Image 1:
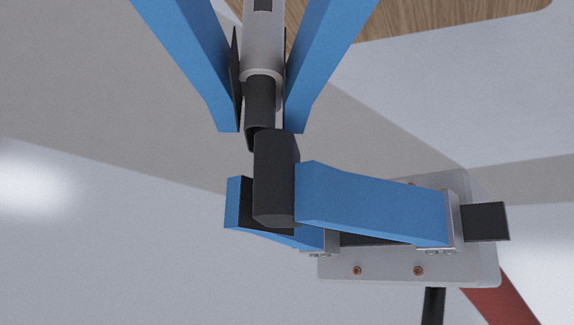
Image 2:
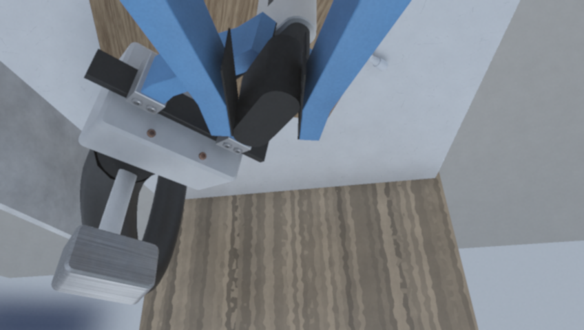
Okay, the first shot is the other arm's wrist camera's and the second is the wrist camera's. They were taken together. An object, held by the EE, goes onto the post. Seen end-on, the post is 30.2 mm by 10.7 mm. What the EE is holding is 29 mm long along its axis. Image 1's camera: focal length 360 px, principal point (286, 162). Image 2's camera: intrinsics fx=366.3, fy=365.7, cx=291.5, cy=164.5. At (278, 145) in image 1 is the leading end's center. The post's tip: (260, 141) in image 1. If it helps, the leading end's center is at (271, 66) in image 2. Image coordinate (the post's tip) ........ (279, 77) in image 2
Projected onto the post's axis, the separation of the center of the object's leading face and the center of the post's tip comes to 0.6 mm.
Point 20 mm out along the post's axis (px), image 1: (258, 193)
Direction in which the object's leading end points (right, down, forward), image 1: [-0.01, -0.95, 0.30]
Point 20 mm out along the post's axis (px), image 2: (277, 114)
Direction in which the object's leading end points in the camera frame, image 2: [0.05, -0.84, 0.55]
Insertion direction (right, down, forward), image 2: [0.04, -0.85, 0.53]
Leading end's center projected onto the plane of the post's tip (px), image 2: (271, 65)
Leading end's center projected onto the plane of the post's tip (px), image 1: (278, 144)
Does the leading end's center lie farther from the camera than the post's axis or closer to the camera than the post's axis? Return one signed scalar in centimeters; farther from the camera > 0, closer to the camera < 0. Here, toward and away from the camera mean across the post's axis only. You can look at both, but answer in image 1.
0.26
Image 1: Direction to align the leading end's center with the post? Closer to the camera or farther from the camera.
Closer
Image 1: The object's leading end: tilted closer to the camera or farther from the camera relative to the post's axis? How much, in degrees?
0°
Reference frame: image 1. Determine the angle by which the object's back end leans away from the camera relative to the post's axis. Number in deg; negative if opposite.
0
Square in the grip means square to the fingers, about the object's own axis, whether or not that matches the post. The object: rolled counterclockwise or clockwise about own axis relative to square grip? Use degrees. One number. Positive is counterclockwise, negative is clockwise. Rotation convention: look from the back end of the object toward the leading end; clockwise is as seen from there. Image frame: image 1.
-30
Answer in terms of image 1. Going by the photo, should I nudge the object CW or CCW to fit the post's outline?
Nudge it 9° CW.
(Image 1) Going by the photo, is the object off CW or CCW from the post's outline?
It's off 9° CCW.
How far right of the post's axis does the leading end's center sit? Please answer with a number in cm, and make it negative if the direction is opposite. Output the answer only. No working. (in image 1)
0.70
